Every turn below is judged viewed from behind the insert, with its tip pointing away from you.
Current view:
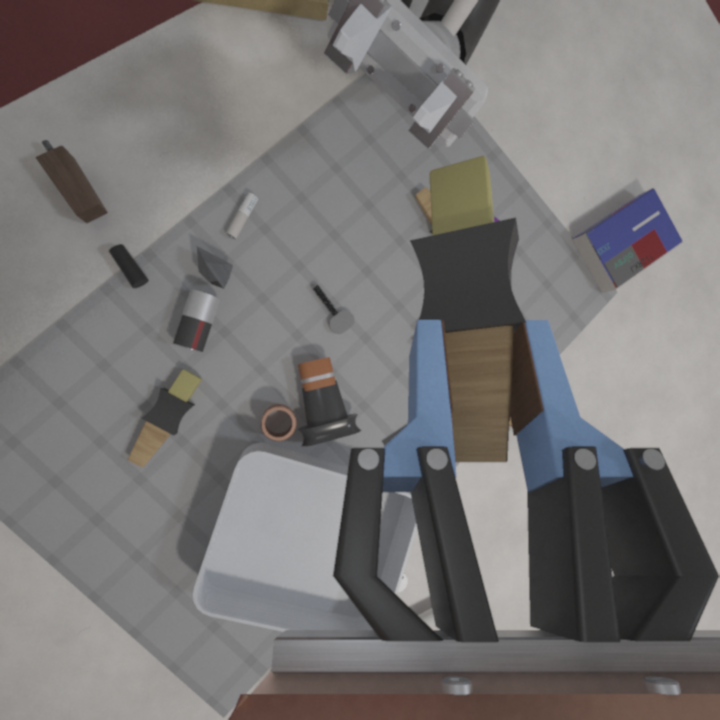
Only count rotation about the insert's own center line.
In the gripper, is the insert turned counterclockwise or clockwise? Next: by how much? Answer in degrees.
counterclockwise, 24.2°
